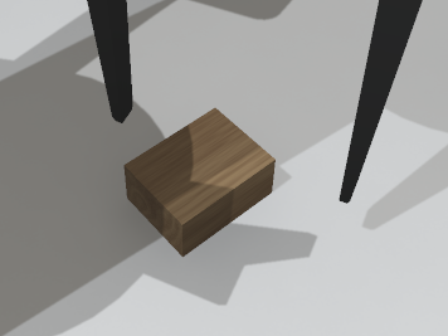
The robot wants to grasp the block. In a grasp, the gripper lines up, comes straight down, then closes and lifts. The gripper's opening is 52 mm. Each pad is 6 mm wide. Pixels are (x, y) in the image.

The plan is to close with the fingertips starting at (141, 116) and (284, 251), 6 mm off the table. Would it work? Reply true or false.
true
